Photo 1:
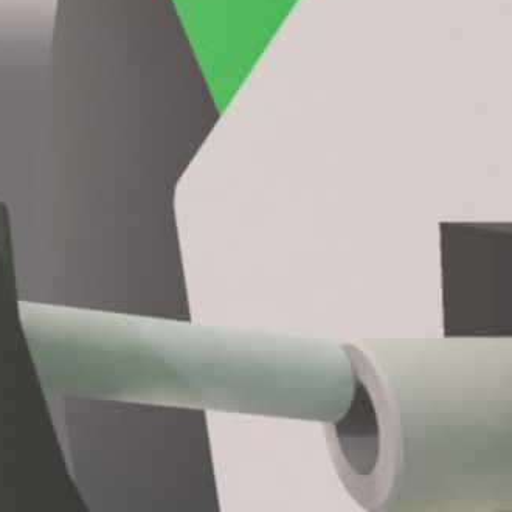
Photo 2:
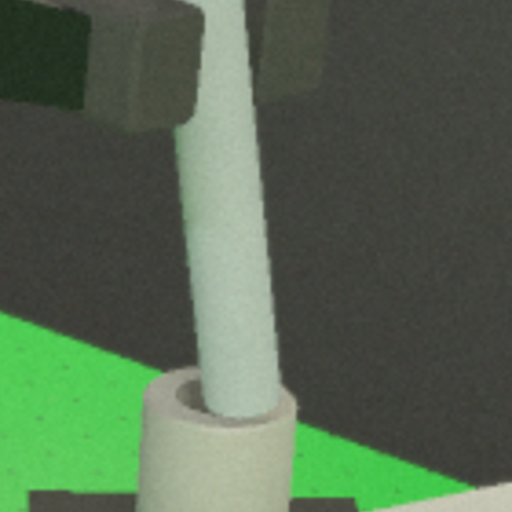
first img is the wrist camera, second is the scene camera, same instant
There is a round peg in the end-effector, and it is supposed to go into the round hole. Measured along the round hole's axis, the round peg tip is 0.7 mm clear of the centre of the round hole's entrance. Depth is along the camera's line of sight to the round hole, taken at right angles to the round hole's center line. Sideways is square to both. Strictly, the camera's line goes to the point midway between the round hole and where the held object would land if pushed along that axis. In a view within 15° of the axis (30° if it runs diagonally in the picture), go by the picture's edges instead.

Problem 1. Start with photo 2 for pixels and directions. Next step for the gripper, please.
Tilt the round peg's tail end 8° right and 10° farther from the camera, pivoting on its leading end. Shift the round peg 2 mm left and 3 mm farther from the camera. Then push it straight in.
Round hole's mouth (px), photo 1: (355, 423)
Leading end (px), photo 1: (336, 381)
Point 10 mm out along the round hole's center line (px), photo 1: (241, 425)
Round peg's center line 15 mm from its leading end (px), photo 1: (182, 363)
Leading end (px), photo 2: (243, 403)
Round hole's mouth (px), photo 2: (220, 396)
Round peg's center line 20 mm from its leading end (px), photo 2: (223, 212)
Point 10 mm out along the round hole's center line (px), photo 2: (227, 294)
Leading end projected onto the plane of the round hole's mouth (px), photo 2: (242, 411)
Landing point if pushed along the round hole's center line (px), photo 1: (344, 381)
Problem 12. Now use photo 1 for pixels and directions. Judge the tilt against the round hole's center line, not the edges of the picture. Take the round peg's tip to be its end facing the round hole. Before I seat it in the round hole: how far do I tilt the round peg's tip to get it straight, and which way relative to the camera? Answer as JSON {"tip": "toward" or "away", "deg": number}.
{"tip": "toward", "deg": 12}
